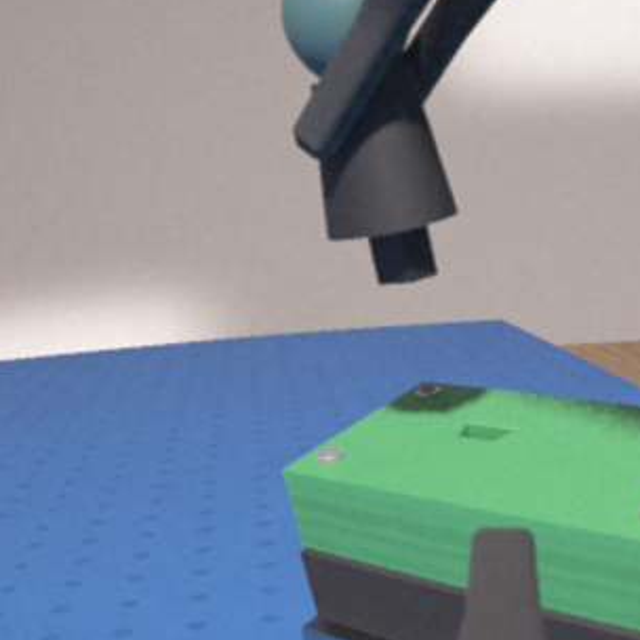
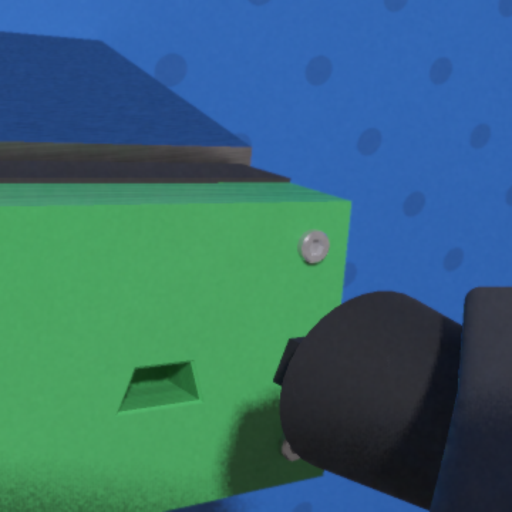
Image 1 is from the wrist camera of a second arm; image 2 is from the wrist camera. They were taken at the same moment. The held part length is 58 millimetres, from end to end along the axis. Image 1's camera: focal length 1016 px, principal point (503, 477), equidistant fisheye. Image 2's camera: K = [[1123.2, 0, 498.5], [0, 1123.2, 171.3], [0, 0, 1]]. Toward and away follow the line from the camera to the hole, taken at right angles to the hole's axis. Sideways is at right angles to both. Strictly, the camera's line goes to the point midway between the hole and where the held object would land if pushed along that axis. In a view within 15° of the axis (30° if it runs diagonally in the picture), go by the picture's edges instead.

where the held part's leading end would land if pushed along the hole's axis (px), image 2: (170, 285)
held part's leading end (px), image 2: (311, 354)
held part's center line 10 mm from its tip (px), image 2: (381, 387)
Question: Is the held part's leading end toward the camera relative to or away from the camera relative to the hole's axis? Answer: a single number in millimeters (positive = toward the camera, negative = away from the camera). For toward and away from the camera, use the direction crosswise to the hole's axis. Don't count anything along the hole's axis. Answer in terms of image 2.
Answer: +6.3
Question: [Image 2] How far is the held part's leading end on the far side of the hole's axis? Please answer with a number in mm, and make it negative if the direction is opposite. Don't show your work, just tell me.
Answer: -6.3
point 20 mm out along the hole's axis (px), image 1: (463, 308)
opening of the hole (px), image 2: (163, 386)
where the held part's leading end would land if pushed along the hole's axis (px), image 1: (439, 464)
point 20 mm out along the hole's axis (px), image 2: (256, 444)
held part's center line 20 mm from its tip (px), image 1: (373, 137)
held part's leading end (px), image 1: (404, 280)
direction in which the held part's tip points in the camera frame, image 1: [0.19, 0.91, 0.38]
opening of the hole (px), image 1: (483, 431)
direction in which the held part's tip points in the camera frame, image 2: [-0.73, -0.19, 0.65]
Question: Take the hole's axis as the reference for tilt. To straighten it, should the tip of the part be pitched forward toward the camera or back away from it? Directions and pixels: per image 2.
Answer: The tip should be pitched back away from the camera.
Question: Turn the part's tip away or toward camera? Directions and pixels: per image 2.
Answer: away
